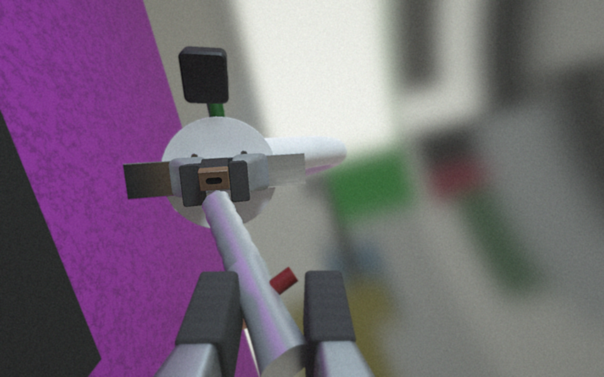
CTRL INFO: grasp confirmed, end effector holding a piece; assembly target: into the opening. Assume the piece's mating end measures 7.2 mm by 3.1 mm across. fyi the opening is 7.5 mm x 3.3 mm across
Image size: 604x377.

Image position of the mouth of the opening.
x=213, y=180
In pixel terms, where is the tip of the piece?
x=213, y=195
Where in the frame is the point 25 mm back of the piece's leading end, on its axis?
x=227, y=227
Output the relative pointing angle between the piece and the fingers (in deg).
25
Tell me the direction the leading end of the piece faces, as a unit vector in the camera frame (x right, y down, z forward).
[-0.45, -0.44, 0.78]
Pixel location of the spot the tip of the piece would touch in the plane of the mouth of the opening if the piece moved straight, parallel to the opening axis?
x=214, y=186
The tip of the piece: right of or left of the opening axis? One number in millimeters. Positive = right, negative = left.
0
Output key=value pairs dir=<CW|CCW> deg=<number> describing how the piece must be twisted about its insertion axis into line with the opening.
dir=CW deg=27
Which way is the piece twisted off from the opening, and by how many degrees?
Counterclockwise, 27°
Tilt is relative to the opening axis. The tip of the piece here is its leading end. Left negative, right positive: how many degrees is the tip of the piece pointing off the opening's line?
-14°
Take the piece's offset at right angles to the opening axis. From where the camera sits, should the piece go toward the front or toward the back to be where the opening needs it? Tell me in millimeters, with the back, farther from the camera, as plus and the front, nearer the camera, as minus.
-3 mm
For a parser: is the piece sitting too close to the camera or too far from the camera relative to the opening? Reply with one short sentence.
It is too far from the camera.
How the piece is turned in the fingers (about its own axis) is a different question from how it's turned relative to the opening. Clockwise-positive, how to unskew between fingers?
+26°
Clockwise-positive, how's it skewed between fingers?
-26°
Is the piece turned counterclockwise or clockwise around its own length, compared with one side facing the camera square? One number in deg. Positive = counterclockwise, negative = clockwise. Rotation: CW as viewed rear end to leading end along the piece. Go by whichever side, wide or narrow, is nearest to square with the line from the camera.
13
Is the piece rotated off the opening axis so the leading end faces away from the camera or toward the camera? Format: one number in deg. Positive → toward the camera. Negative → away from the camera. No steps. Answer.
4
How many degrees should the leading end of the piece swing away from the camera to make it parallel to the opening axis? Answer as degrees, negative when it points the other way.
4
